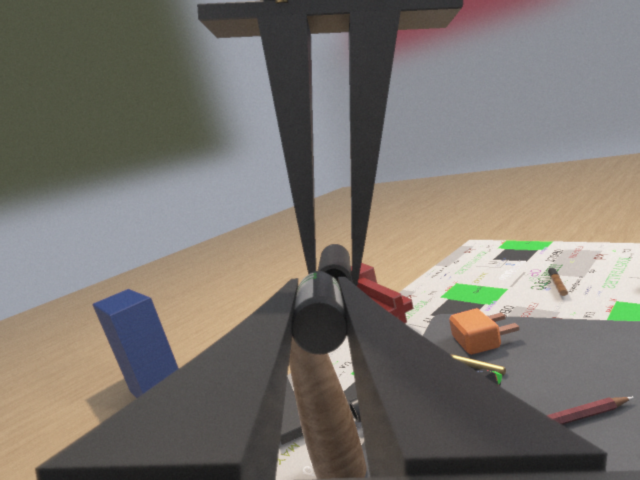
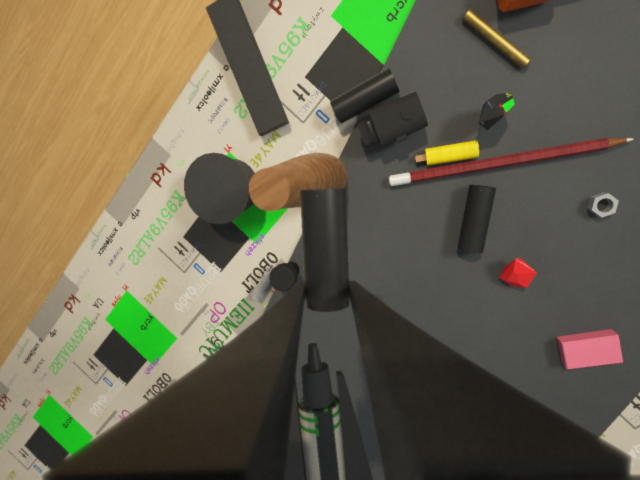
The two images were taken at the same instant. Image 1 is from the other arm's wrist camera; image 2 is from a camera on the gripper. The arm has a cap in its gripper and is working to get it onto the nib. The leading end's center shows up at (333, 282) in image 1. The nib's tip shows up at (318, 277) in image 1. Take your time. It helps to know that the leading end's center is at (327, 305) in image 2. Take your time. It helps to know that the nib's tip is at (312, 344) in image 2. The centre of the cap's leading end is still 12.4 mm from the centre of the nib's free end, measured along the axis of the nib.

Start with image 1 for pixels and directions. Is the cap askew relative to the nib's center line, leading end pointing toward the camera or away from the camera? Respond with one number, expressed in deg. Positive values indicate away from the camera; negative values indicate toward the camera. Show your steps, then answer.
Leading end at (333, 282)
30 mm back along its center line: (334, 264)
If it were straight, that would be at (331, 267)
The difference has a component of 2.6 px toward the camera
At about 1.9 px/mm, that's 2.6 / 1.9 = 1.4 mm
Its rear end leans asin(1.4 / 30) = 3° that way, so its leading end points away from the camera
So: 3
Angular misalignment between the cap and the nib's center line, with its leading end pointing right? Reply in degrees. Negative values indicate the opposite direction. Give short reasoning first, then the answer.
Leading end at (333, 282)
30 mm back along its center line: (334, 264)
If it were straight, that would be at (331, 267)
The difference has a component of 3.8 px right
At about 1.95 px/mm, that's 3.8 / 1.95 = 1.9 mm
Its rear end leans asin(1.9 / 30) = 4° that way, so its leading end points left
So: -4
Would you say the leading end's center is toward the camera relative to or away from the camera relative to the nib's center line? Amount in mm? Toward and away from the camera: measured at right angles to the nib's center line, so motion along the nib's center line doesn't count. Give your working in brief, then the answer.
Image 1: leading end at (333, 282), nib at (318, 277)
Image 2: leading end at (327, 305), nib at (312, 344)
Let g be the gap along the axis, d the offset away from image 1's camera, and s the offset to the right in image 1
s ≈ 6.3 mm
In image 1 it looks -2.0 mm out along the axis: 0.24 g - 0.97 d + 0.08 s = -2.0
In image 2 it looks 13.2 mm out along the axis: 0.94 g + 0.34 d - 0.05 s = 13.2
Solving: g = 12.3 mm, d = 5.6 mm
So: Away, 5.6 mm
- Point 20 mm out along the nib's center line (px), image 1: (318, 267)
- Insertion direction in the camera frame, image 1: [0.01, 0.15, -0.99]
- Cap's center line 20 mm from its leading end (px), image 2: (325, 251)
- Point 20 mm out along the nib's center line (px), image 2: (306, 289)
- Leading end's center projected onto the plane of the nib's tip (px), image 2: (330, 337)
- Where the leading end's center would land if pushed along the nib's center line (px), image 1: (335, 290)
